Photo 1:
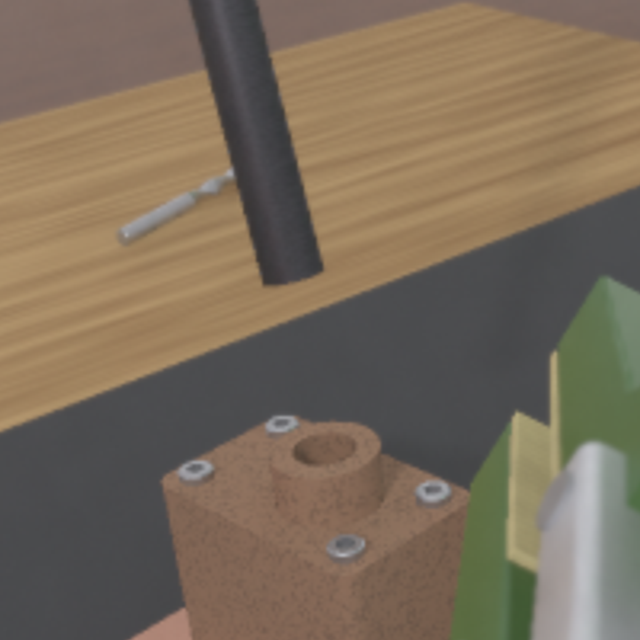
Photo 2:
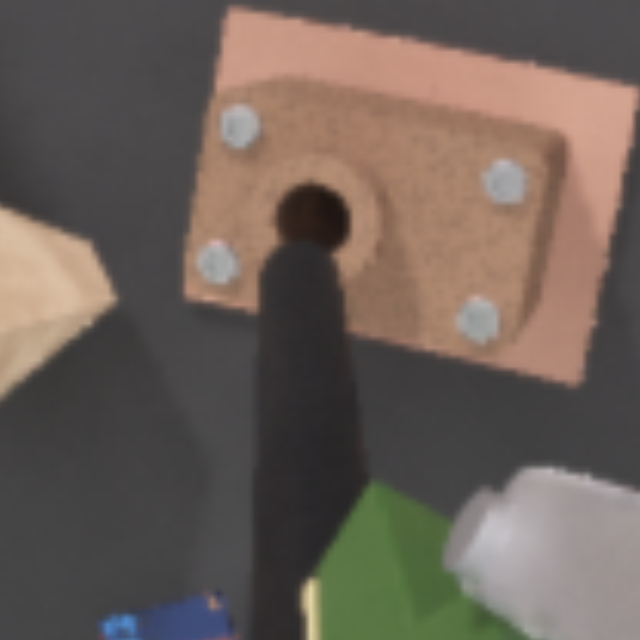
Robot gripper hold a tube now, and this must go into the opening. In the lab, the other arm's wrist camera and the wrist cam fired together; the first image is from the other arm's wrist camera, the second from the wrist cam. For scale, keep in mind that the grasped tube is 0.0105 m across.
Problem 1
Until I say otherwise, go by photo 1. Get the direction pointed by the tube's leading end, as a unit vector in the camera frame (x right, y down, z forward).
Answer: [0.23, 0.94, 0.25]

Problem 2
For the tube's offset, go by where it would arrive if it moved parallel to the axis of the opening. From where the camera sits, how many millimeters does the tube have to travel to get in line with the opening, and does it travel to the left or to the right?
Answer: 1.4 mm, to the right

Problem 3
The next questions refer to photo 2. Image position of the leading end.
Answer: [300, 280]

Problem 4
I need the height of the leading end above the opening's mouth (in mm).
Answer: 29.7 mm

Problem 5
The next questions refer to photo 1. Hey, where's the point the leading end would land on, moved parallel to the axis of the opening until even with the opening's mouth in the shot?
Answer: [314, 433]

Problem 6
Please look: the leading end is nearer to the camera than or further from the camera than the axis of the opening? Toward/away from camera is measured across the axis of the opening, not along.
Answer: Further

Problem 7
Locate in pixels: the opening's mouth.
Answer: [324, 448]

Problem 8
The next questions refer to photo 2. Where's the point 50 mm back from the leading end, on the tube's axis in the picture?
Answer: [306, 401]

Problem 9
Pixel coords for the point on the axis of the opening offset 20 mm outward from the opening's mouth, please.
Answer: [279, 240]

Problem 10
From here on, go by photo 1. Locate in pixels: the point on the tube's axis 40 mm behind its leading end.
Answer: [231, 35]

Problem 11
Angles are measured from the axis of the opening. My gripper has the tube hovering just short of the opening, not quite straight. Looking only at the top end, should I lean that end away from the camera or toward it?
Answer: Toward the camera.

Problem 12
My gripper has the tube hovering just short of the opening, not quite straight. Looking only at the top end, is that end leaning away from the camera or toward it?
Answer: Away from the camera.

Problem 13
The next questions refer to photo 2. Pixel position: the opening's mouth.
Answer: [312, 221]

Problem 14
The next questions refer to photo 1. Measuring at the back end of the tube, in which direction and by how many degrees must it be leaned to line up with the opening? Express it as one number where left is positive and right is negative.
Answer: -7°

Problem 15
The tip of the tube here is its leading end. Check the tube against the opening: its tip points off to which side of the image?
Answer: Right

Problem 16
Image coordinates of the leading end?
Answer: [293, 277]

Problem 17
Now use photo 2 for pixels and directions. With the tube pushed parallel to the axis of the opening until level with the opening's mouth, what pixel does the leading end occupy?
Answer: [347, 247]

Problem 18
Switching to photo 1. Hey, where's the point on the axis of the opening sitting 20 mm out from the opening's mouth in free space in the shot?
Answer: [311, 344]

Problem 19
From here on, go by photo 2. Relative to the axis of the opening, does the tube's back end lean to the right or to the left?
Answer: Right

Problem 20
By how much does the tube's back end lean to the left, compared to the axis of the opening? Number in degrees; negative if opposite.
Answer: -14
